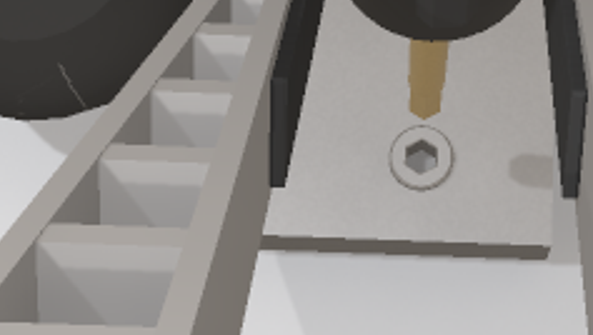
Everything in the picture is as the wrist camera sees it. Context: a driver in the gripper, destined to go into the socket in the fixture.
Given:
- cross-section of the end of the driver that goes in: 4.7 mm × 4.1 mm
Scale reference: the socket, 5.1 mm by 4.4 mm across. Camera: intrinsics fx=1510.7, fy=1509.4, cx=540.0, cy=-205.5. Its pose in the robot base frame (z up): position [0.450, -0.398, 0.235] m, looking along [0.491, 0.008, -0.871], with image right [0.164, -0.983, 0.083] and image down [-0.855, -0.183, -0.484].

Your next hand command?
It's lined up and straight, so push it straight in.

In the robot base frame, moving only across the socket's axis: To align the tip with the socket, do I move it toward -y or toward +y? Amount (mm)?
0.1 mm +y

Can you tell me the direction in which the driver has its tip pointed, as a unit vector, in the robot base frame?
[0.00, 0.01, -1.00]

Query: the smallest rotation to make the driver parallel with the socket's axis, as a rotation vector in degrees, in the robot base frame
[0, 0, 0]

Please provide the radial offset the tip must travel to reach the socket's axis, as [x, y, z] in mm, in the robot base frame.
[0.0, 0.1, 0.0]

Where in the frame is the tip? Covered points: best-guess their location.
(424, 103)

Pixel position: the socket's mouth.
(421, 156)

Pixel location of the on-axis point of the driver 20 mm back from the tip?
(428, 54)

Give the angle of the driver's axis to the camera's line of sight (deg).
17

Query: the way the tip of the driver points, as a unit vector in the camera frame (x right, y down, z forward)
[-0.09, 0.48, 0.87]

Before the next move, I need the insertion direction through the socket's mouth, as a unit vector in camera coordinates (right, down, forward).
[-0.08, 0.48, 0.87]

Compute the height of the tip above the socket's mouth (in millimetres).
25.6

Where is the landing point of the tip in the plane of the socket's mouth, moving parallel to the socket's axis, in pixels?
(422, 156)

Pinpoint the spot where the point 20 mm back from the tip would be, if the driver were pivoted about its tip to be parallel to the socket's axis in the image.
(427, 54)
